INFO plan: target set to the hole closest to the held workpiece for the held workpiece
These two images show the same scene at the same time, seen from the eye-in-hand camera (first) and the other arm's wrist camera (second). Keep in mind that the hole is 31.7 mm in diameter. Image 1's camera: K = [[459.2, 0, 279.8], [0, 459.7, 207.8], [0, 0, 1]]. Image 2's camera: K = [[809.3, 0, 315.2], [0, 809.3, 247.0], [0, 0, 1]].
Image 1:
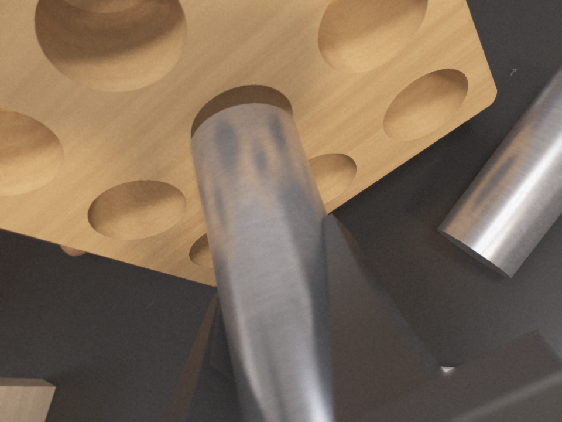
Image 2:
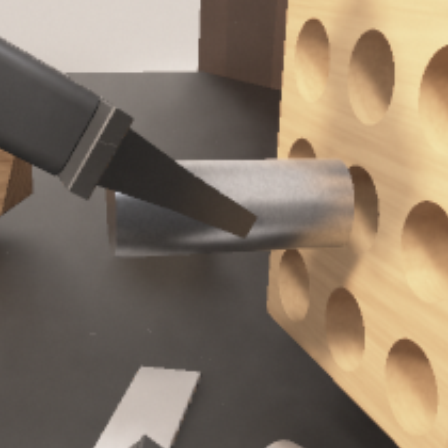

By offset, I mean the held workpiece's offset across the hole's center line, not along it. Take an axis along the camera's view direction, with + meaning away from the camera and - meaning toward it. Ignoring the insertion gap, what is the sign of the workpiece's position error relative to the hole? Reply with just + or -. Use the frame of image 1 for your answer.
-

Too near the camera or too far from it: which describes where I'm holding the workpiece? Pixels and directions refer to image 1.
Too near the camera.

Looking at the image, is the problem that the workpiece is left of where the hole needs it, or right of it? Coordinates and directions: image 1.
It's left of it.

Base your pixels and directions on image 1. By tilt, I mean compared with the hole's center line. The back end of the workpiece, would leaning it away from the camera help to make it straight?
No

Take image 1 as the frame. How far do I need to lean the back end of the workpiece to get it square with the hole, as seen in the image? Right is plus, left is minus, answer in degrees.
5°
